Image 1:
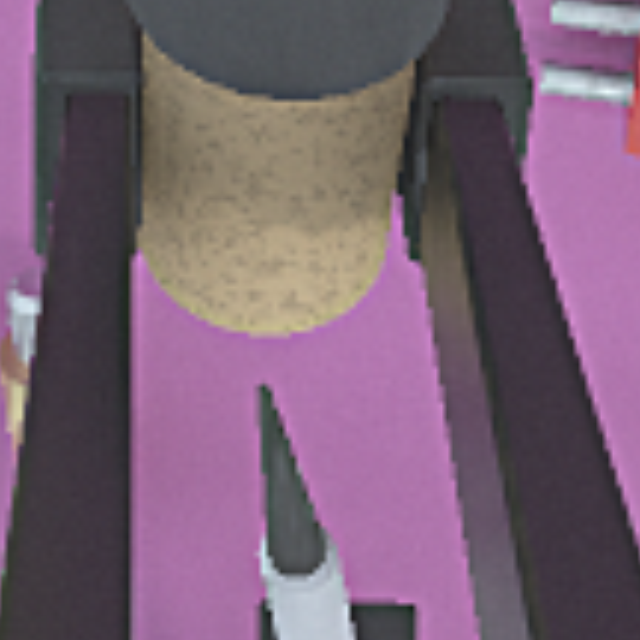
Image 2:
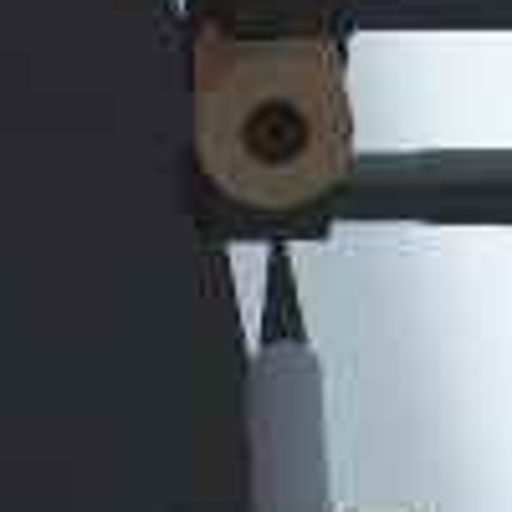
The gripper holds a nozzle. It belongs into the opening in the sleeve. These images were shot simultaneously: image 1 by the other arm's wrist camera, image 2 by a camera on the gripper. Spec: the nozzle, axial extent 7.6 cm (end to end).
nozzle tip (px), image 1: (263, 389)
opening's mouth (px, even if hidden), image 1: (262, 227)
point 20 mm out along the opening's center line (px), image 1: (249, 372)
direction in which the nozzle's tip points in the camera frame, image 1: [-0.16, -0.70, -0.70]
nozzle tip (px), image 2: (277, 218)
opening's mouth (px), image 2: (275, 133)
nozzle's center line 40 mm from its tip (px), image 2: (288, 443)
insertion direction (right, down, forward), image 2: [0.00, -0.48, 0.88]
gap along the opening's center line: 24 mm
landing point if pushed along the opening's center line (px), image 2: (267, 143)
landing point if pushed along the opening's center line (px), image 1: (280, 218)
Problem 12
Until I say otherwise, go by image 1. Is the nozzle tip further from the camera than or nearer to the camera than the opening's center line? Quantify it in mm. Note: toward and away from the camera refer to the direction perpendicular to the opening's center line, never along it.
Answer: further, 1 mm
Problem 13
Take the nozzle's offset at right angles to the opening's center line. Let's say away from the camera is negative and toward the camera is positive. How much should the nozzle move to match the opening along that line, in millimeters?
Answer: +1 mm
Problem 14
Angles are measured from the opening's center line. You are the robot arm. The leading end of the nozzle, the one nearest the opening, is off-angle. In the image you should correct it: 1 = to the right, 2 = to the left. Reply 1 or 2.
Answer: 1
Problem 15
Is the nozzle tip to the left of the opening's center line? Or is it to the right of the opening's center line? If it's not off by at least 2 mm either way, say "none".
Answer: none
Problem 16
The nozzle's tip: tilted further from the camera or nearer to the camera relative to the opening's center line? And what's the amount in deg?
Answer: nearer, 1°
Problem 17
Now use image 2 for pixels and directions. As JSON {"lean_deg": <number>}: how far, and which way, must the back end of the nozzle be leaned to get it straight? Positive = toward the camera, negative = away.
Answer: {"lean_deg": 9}
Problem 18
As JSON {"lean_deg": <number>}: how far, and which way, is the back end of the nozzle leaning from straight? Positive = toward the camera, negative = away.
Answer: {"lean_deg": -9}
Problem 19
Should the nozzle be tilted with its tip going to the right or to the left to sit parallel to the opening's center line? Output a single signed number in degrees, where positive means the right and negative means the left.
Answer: -2
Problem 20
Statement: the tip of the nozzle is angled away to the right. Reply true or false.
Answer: true
